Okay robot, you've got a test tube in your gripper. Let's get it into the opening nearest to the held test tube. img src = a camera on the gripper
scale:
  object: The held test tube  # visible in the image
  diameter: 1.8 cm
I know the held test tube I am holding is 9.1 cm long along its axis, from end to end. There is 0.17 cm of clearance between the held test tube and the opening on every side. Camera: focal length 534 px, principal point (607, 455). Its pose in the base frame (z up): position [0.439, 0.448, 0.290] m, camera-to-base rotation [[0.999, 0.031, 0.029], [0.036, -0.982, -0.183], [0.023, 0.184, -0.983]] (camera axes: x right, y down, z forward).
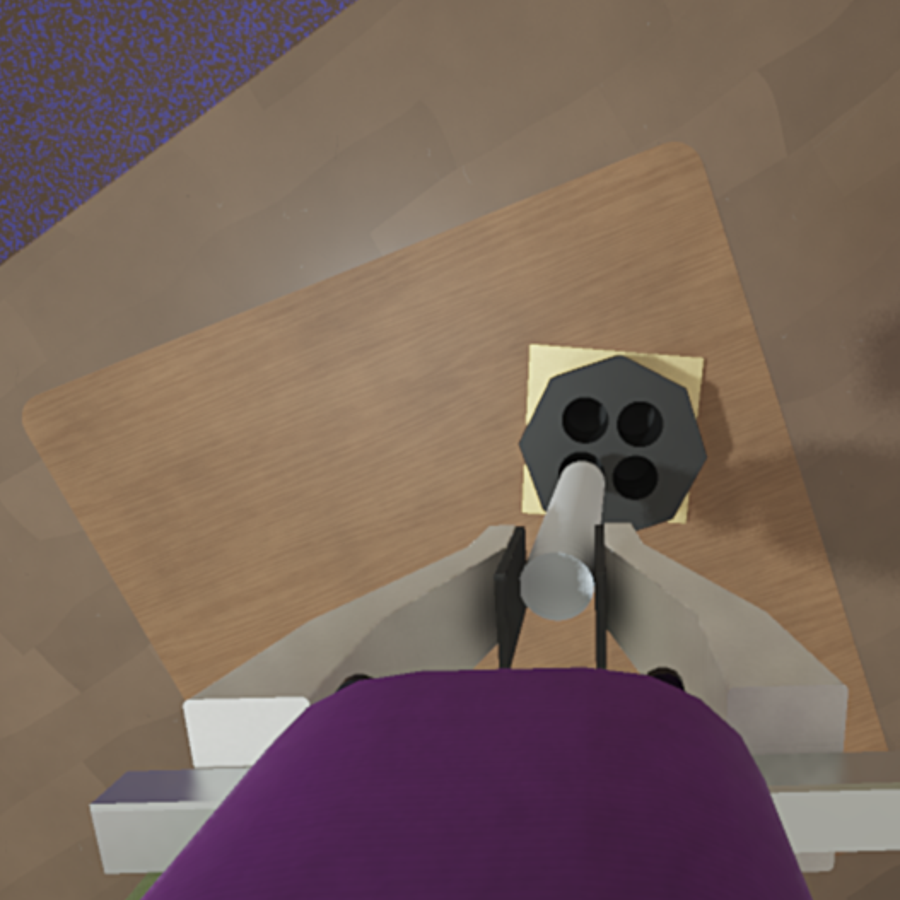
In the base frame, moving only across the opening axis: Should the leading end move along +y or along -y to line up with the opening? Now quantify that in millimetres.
-y, 3 mm
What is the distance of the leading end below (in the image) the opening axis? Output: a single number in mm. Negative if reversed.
-3
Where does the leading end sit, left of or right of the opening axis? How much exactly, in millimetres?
Right, 1 mm
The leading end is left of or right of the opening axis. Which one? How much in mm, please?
Right, 1 mm
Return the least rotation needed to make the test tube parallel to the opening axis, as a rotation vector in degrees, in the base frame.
[-3, 3, 0]
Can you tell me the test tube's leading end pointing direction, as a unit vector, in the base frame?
[0.04, 0.05, -1.00]
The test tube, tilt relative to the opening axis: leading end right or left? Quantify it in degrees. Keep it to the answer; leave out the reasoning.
Right, 3 degrees
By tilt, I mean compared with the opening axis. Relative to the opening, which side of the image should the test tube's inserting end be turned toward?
Left
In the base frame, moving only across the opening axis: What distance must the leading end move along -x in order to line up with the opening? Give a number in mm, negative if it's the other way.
1
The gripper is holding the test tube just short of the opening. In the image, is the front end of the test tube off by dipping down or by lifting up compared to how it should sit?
up
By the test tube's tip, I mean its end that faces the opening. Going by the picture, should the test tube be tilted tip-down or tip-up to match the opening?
tip-down
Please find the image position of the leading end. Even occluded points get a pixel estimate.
(582, 482)
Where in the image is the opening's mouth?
(581, 474)
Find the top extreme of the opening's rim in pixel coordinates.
(581, 451)
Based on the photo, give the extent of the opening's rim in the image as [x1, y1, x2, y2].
[558, 451, 604, 496]
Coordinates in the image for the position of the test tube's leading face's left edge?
(562, 482)
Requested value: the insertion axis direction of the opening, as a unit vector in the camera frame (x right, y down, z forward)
[-0.02, -0.18, 0.98]
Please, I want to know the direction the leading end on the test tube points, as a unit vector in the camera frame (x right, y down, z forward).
[0.02, -0.23, 0.97]
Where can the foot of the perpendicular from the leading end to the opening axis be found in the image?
(579, 489)
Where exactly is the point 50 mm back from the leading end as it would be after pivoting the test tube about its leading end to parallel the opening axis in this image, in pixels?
(578, 519)
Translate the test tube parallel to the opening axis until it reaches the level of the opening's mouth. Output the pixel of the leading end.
(583, 468)
